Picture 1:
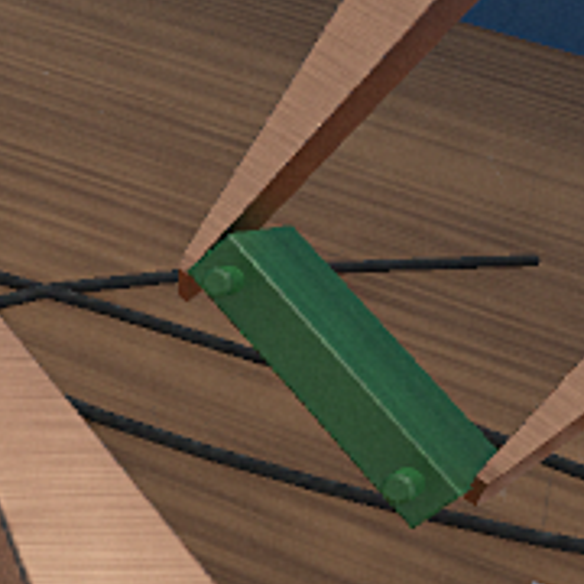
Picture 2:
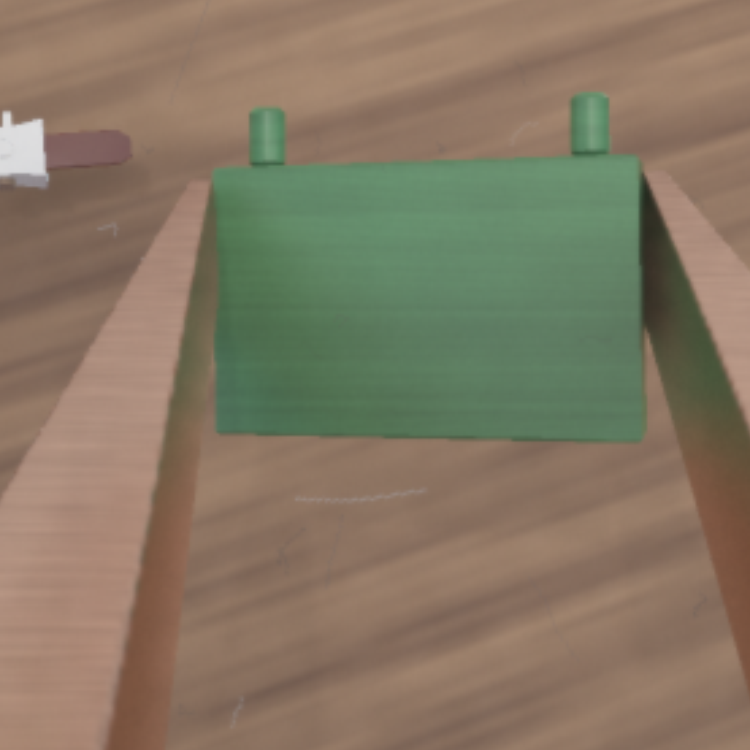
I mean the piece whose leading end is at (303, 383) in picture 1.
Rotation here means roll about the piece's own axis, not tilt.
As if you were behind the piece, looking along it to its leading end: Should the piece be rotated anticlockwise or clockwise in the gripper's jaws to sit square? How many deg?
14° clockwise
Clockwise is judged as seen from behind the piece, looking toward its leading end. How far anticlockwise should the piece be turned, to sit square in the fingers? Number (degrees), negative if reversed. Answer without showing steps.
-14
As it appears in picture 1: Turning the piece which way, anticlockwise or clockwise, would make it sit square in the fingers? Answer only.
anticlockwise
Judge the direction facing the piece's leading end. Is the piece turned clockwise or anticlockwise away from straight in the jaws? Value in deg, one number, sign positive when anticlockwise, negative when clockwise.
-14
